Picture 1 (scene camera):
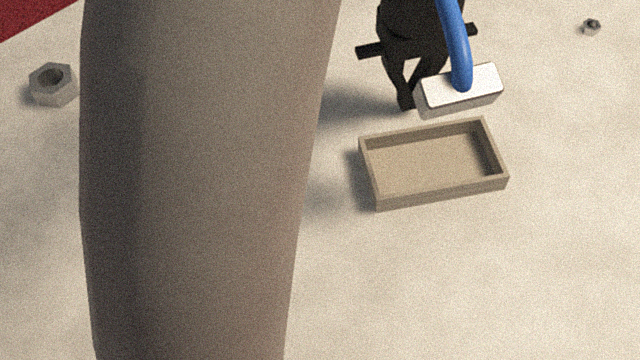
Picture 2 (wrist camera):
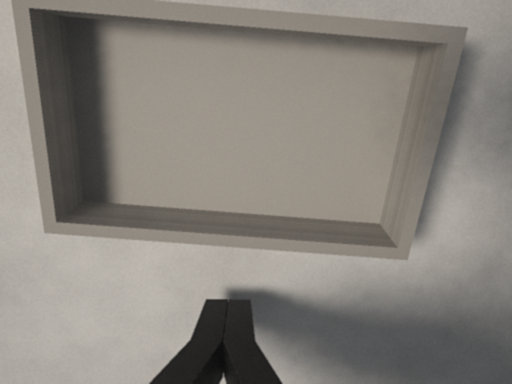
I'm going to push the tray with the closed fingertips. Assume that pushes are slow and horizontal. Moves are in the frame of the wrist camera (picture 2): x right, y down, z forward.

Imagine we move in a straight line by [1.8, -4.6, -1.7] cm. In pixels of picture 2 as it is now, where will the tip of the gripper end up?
[280, 191]

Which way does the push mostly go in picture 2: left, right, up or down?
up

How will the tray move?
It slides, and turns counterclockwise by about 15° (seen from above).

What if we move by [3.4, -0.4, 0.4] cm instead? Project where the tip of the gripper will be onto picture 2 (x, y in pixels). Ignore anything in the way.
[318, 303]

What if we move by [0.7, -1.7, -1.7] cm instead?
[247, 282]

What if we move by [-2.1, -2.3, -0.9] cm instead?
[166, 259]
